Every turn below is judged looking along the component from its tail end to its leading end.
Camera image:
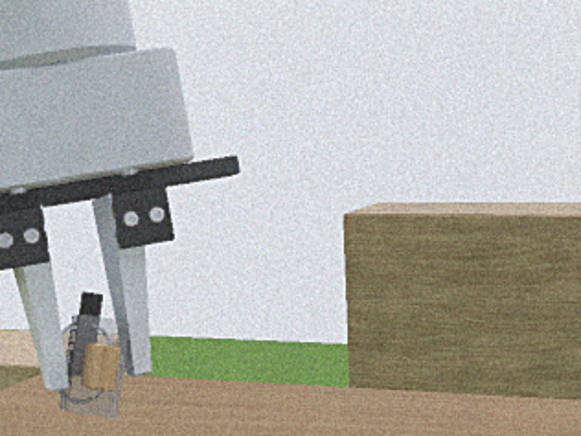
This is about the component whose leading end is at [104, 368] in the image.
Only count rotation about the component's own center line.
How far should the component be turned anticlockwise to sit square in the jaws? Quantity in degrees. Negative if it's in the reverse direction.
-18
